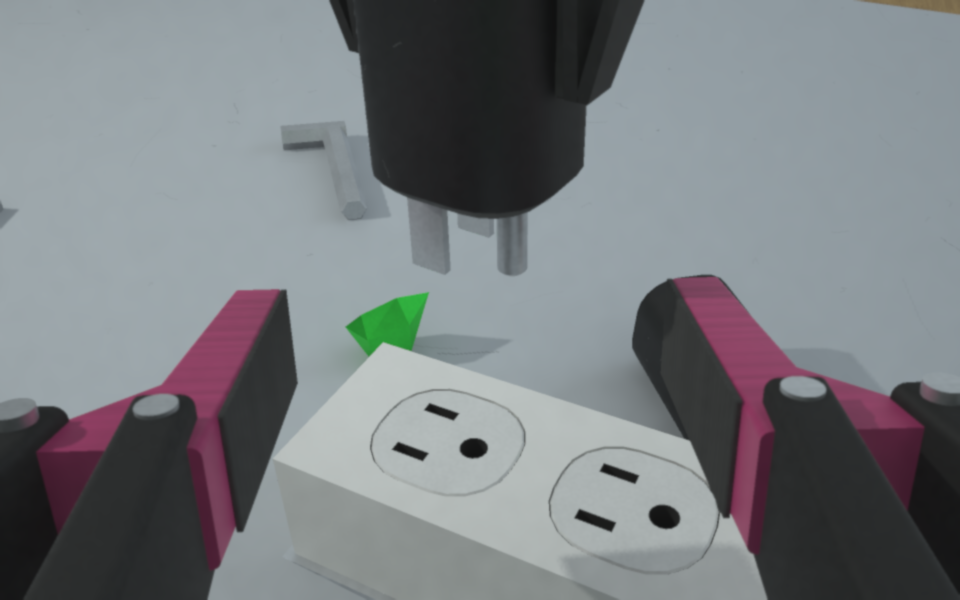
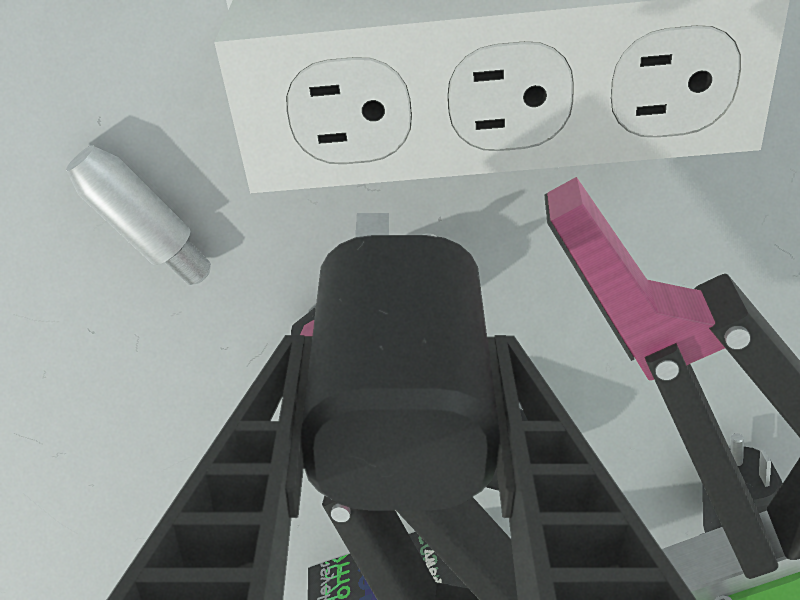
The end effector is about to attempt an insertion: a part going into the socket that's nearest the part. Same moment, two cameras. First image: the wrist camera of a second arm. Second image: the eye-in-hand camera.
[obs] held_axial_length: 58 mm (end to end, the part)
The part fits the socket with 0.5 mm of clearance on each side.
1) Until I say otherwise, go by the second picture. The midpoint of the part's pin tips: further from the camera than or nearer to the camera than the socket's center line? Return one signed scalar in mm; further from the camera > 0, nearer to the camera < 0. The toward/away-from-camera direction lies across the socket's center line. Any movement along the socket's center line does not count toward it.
3

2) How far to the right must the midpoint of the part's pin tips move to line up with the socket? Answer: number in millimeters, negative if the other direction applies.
-12

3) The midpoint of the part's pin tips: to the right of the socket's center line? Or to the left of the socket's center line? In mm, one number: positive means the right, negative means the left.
12

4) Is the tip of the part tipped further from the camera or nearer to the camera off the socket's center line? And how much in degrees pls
0°

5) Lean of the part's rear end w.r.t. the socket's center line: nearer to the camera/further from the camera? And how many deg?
0°

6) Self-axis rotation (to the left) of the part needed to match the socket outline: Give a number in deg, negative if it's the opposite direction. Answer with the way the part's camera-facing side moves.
6

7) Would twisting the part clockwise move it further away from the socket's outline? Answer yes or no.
Yes
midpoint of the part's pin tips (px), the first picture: [480, 259]
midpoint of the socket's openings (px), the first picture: [448, 438]
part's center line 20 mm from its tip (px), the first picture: [477, 144]
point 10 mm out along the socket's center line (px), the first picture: [445, 402]
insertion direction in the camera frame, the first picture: [0.03, 0.81, 0.59]
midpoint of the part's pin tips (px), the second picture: [398, 241]
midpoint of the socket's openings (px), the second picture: [349, 113]
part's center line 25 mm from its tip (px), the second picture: [399, 321]
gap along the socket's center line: 50 mm
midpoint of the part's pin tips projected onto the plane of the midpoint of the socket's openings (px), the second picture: [398, 127]
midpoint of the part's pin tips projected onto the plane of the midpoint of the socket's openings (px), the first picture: [487, 474]
